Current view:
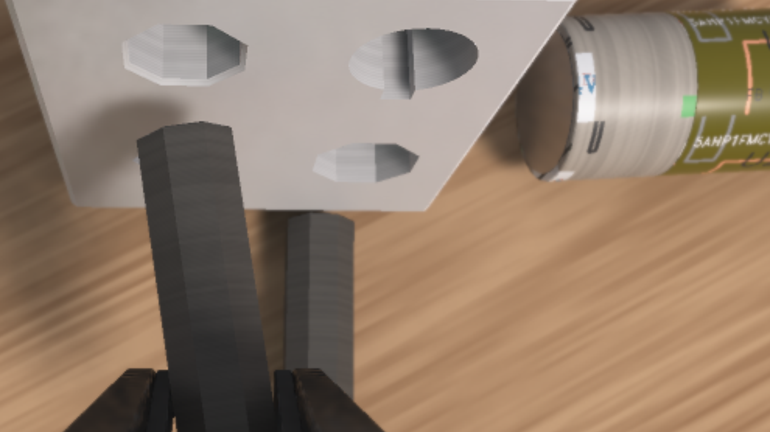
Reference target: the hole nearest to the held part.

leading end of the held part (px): [184, 138]
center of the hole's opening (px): [184, 57]
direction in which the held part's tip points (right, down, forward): [-0.14, -0.98, 0.13]
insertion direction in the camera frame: [0.00, -0.97, 0.23]
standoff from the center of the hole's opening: 7 mm
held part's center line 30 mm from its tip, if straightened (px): [181, 401]
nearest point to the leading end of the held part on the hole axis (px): [184, 117]
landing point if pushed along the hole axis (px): [185, 81]
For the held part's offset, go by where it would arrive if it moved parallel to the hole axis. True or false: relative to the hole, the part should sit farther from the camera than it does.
False
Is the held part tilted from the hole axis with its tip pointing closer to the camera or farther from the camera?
closer
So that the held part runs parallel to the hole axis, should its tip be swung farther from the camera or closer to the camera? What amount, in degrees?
farther, 5.4 deg
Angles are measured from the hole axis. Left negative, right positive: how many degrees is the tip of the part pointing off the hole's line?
-8.5°
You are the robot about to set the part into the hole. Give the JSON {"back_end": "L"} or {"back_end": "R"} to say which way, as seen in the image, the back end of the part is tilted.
{"back_end": "R"}
